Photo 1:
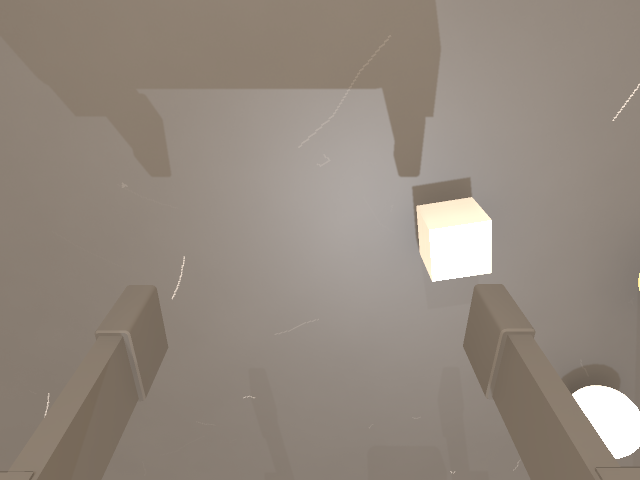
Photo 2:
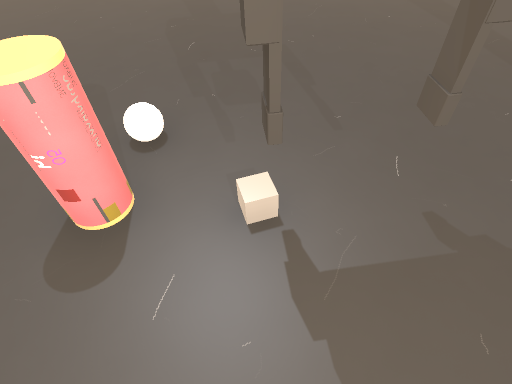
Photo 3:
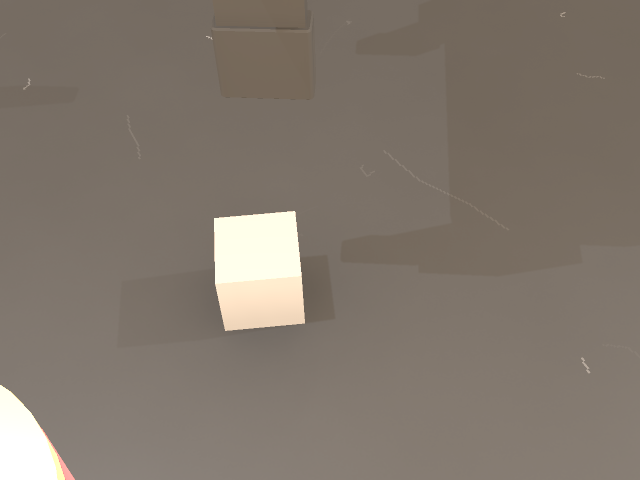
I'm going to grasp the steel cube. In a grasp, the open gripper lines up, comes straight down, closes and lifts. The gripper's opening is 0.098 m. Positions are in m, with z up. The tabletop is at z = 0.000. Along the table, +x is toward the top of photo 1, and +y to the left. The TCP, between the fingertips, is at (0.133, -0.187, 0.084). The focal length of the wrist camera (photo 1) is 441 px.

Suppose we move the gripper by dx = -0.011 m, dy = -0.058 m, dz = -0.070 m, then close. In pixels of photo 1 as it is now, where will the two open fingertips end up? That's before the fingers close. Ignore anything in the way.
(335, 245) and (540, 244)

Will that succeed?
Yes.

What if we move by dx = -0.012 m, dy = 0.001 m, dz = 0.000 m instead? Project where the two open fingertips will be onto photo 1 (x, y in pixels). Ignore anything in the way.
(165, 348) and (458, 347)

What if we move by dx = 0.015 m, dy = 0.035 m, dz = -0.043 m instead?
(99, 219) and (350, 218)

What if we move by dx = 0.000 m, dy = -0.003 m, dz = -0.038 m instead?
(199, 259) and (445, 258)

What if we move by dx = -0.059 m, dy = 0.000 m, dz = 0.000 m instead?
(187, 444) and (444, 442)

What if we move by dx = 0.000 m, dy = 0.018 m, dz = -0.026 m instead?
(134, 276) and (397, 275)

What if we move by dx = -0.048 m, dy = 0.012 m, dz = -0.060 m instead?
(191, 323) and (390, 322)

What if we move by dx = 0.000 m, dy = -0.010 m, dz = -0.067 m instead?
(230, 228) and (444, 228)
